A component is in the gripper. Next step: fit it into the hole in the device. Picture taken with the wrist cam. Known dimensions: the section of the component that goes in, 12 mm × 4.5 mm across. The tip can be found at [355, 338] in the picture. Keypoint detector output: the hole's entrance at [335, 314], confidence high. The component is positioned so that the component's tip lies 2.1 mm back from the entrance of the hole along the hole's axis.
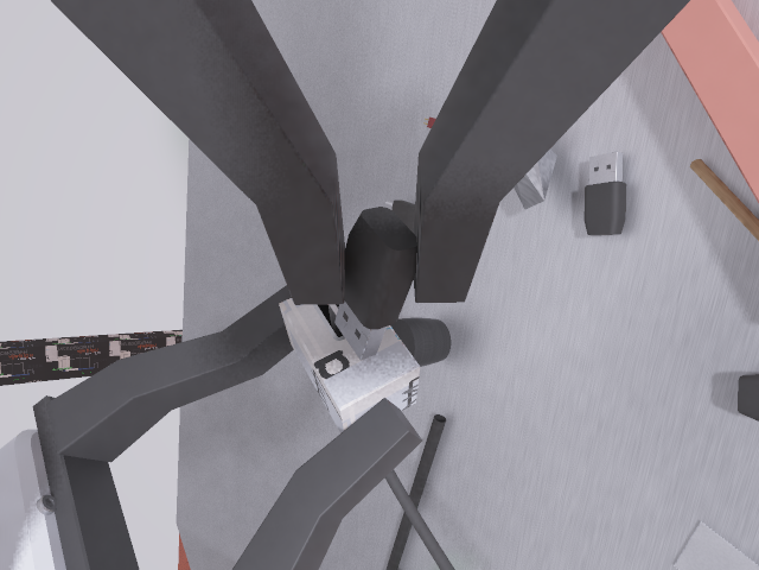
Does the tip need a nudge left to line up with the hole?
Yes

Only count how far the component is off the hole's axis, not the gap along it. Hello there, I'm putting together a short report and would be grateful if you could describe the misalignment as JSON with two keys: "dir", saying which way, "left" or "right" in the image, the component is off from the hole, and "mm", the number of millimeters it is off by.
{"dir": "right", "mm": 4}

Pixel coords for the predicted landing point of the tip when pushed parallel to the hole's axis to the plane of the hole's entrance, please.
[355, 343]

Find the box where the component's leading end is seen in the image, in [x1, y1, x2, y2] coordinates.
[333, 317, 376, 361]

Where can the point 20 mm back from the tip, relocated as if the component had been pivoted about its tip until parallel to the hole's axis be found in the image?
[349, 284]

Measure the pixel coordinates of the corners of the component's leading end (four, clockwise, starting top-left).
[333, 322], [350, 317], [376, 354], [360, 361]

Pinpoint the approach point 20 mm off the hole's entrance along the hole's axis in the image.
[327, 260]

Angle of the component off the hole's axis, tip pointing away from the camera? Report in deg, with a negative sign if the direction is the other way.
-6

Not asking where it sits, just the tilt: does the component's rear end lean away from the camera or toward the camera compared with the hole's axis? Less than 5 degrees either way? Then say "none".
Away

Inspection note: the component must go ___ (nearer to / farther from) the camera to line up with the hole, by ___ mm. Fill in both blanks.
Farther from, 9 mm

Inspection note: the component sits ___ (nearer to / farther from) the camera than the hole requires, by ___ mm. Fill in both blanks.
Nearer to, 9 mm

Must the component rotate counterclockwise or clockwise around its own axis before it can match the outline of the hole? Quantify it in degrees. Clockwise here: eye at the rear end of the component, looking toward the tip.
2 degrees clockwise

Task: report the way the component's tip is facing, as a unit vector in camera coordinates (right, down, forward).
[-0.23, 0.70, 0.67]

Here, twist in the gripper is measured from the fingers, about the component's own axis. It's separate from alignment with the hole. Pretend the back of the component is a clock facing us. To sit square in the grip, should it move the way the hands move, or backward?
It should move the way the hands move, 33°.

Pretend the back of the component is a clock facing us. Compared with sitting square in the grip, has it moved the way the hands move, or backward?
It has moved backward, 33°.

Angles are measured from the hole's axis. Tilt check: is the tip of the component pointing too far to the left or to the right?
left

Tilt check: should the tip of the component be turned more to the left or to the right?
right
